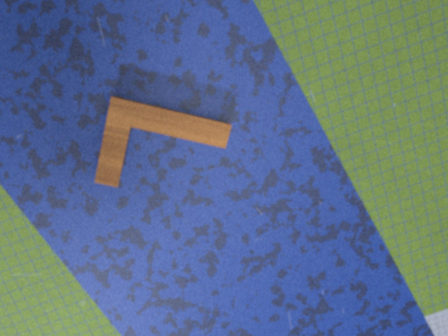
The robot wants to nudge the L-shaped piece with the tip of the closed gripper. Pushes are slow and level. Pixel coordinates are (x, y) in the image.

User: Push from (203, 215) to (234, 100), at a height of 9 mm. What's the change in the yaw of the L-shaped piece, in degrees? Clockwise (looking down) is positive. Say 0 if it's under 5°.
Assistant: -29
